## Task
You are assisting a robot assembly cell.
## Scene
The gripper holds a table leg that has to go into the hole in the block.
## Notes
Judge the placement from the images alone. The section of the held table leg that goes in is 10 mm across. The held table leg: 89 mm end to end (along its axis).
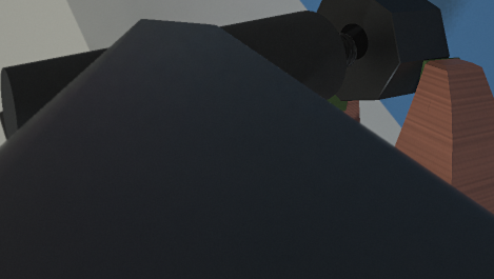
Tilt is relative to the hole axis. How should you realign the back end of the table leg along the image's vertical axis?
Tilt it up
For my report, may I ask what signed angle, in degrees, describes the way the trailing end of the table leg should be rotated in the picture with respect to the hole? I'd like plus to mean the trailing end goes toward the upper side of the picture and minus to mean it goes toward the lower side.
+3°
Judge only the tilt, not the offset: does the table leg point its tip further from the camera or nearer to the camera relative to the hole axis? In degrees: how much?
2 deg further
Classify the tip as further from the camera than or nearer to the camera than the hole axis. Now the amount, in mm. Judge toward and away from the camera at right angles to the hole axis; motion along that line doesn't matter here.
1.3 mm nearer
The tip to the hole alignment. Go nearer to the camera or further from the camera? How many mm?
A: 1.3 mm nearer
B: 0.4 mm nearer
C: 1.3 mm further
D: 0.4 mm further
C
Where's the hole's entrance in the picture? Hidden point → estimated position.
(353,41)
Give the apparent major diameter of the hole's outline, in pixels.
37
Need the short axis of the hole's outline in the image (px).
29
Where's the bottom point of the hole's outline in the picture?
(355,59)
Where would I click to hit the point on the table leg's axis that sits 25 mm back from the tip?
(273,62)
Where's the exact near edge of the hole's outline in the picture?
(367,39)
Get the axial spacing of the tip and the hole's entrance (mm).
5.4
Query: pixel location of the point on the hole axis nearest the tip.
(338,43)
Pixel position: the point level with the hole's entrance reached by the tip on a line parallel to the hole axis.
(357,48)
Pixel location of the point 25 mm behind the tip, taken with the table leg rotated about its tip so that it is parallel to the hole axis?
(270,58)
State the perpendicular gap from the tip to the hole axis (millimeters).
2.3
